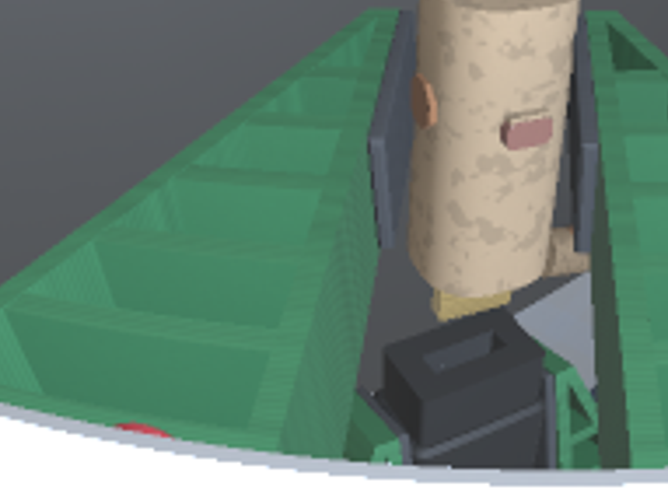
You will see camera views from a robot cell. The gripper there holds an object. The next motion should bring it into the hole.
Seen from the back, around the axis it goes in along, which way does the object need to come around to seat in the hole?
Counterclockwise

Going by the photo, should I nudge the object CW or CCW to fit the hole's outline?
Nudge it 7° CCW.

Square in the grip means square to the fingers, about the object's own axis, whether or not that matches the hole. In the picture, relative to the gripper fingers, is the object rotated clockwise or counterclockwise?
It's rotated counterclockwise.

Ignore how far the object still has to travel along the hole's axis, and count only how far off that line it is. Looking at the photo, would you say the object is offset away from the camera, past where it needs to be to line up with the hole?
No

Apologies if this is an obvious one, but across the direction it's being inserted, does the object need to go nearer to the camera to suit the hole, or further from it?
further

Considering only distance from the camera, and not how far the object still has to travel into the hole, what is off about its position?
It is too close to the camera
